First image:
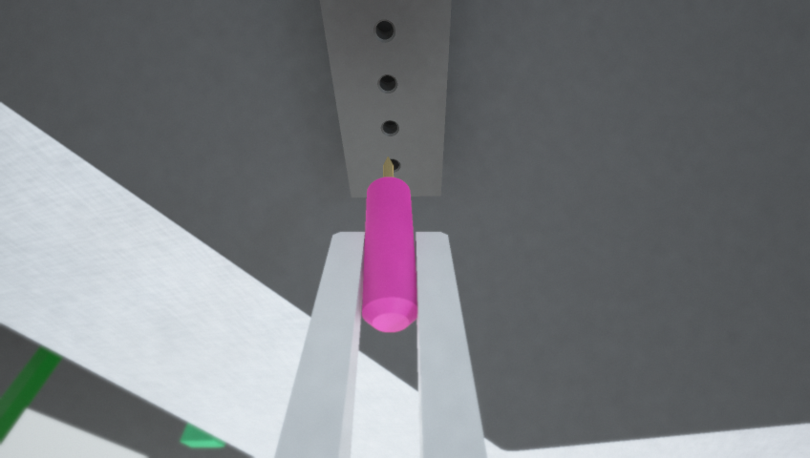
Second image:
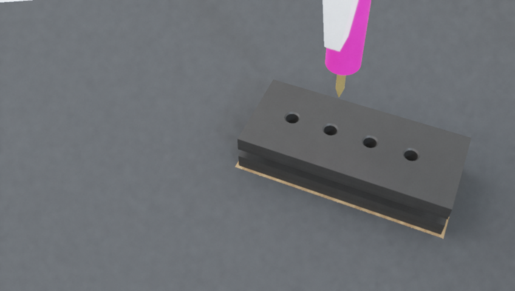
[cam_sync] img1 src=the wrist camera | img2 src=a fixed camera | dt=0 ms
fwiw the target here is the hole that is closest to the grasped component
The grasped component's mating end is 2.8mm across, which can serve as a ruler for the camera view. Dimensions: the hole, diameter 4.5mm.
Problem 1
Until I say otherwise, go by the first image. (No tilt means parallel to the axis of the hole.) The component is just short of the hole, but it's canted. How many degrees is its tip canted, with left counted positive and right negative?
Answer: +2°
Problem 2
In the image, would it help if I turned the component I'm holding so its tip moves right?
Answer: Yes
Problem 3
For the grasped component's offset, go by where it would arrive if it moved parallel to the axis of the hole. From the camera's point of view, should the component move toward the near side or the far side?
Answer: Toward the far side.
